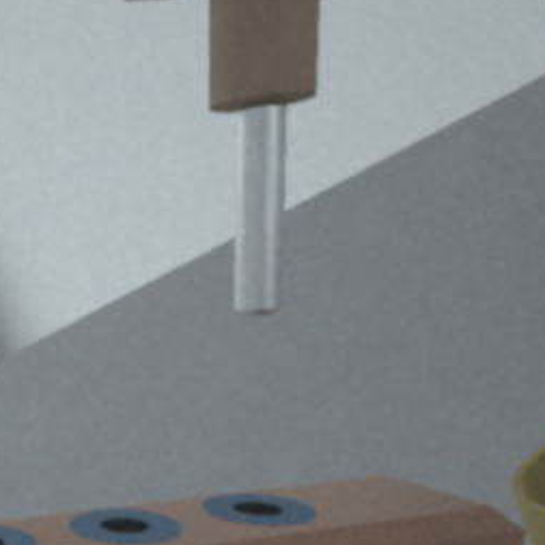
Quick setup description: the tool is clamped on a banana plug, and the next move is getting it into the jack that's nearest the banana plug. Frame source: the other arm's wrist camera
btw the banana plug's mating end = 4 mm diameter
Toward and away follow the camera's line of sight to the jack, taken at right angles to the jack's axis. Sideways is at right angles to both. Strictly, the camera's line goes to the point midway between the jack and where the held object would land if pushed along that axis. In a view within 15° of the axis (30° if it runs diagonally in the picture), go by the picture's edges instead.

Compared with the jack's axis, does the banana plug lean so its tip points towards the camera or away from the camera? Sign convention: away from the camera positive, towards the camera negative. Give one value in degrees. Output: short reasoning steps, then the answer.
If it were straight, the banana plug would be seen about 86° from end-on
It's seen about 85° from end-on
Its back end leans 86 - 85 = 1° towards the camera, so its tip points away from the camera
=> 1

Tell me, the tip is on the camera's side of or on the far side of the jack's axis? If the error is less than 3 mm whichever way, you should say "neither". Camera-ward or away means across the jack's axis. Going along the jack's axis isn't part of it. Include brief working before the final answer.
Tip at (258, 314), jack at (257, 509)
Gap along the axis ≈ 18.6 mm
Pushed straight in, it lands at (248, 509)
Its miss has a component of 1.2 px towards the camera
Scale that way ≈ 3.02 px/mm
Offset = 1.2 / 3.02 = 0.4 mm
=> neither
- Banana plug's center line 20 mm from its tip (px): (262, 77)
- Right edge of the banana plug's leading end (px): (274, 313)
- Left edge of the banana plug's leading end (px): (241, 315)
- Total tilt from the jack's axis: 2 degrees
